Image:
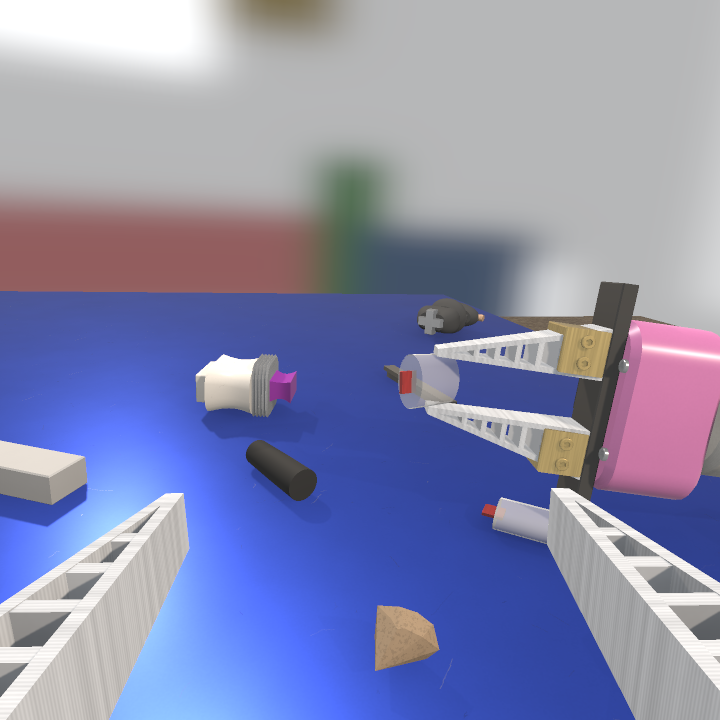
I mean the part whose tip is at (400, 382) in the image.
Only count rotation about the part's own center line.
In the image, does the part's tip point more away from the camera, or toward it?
Toward
